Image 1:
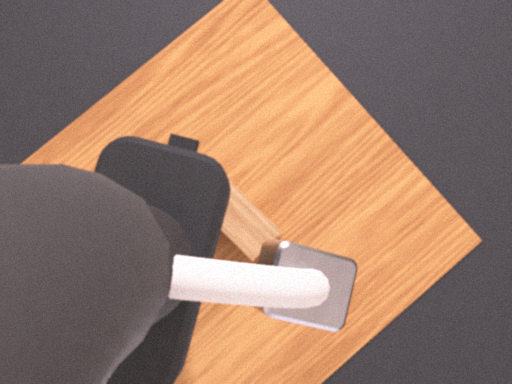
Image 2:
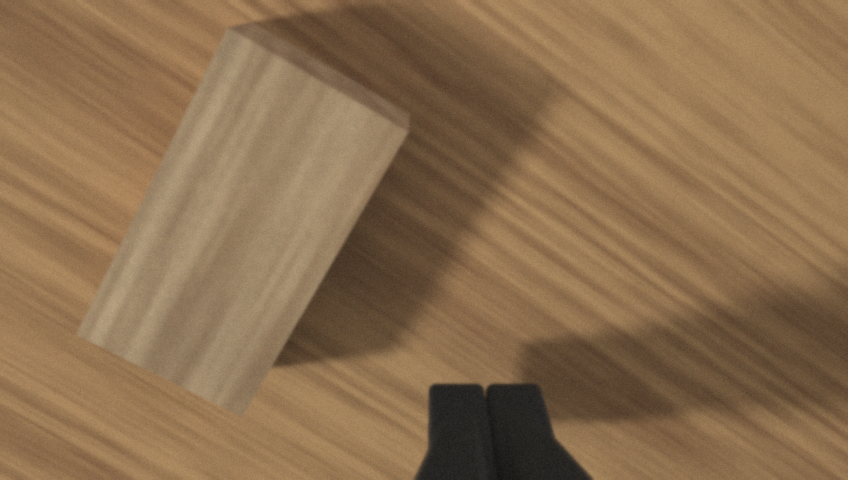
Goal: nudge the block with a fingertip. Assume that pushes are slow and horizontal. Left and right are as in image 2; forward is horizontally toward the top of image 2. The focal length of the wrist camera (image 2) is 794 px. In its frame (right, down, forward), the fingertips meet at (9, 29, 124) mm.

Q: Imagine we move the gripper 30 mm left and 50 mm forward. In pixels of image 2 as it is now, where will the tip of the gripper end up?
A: (272, 99)

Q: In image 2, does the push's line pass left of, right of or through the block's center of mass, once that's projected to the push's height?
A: Right of it

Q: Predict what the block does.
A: It slides, and turns counterclockwise by about 45° (seen from above).

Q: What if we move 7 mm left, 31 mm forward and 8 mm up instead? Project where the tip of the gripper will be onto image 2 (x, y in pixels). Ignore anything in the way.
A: (440, 254)
